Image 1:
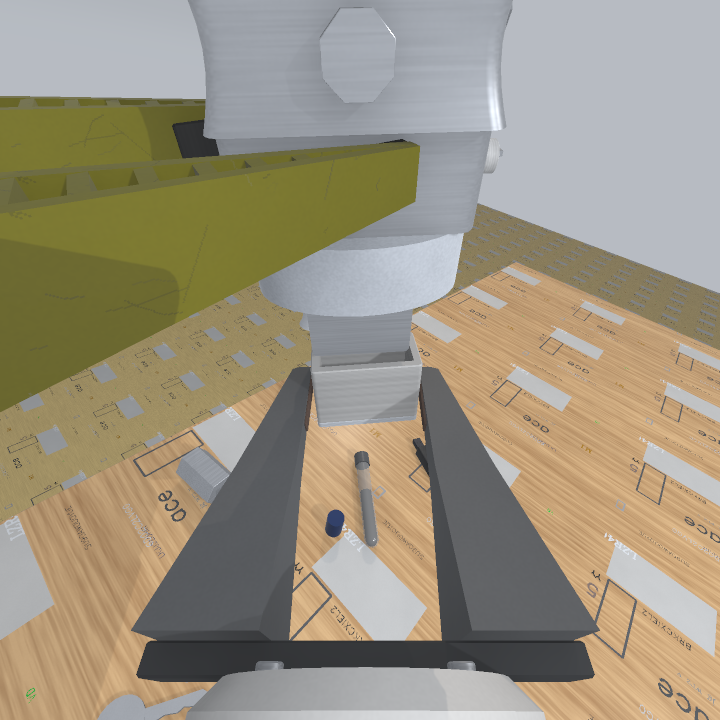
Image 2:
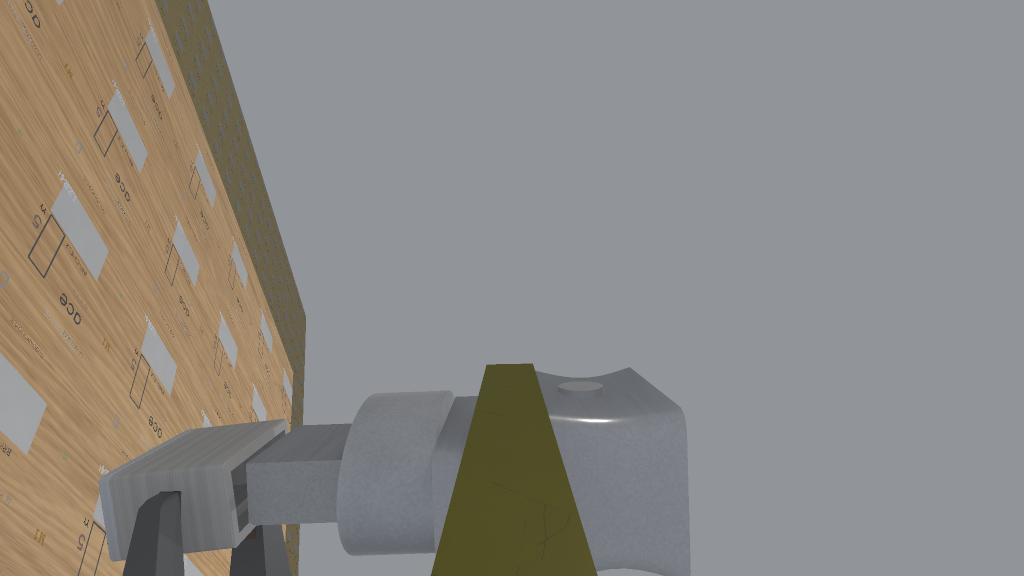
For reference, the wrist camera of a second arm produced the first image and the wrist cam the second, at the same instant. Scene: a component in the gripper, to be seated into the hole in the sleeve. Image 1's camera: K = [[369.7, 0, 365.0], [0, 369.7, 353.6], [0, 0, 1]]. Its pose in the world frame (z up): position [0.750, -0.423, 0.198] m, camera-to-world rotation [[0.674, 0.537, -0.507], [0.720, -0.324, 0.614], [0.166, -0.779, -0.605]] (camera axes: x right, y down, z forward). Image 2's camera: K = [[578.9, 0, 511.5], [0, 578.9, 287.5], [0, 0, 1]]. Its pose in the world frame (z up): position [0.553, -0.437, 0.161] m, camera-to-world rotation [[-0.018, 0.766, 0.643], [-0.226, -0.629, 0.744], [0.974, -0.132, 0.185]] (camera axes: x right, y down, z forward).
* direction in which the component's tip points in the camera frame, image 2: [-1.00, 0.04, 0.00]
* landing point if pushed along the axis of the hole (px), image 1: (360, 347)
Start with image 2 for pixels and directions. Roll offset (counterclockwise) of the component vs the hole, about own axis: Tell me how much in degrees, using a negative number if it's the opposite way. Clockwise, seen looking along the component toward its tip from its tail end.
-1
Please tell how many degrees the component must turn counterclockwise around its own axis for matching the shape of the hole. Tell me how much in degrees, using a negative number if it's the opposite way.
1
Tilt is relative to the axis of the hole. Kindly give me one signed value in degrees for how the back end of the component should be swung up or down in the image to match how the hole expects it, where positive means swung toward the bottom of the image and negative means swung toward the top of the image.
-4°
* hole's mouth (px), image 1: (364, 350)
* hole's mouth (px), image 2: (264, 475)
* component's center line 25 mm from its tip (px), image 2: (374, 466)
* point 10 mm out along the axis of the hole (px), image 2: (303, 471)
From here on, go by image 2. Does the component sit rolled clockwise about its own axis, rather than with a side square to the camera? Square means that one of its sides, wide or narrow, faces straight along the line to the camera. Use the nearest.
no
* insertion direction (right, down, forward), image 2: [-0.99, 0.11, -0.01]
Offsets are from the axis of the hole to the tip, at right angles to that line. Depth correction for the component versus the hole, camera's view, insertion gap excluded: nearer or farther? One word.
farther
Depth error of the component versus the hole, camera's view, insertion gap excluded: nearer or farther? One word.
nearer
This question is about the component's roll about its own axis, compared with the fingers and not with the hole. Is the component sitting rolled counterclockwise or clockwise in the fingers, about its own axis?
clockwise
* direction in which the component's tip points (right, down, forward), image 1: [0.01, 0.72, 0.69]
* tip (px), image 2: (274, 470)
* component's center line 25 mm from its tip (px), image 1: (358, 277)
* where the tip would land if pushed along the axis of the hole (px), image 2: (261, 471)
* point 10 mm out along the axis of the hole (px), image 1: (364, 327)
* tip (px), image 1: (360, 340)
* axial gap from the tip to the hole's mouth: 3.4 mm
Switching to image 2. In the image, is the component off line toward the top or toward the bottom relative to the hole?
Toward the top
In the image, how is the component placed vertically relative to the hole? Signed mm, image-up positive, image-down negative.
+1.0 mm
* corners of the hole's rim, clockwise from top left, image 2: (230, 471), (284, 429), (291, 478), (239, 532)
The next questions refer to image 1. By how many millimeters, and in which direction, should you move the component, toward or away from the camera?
1.4 mm toward the camera
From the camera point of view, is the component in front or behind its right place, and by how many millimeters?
Behind, 1.4 mm
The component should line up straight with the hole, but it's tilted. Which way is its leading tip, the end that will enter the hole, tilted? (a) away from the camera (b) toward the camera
a
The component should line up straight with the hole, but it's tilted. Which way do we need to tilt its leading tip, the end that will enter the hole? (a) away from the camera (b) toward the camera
b
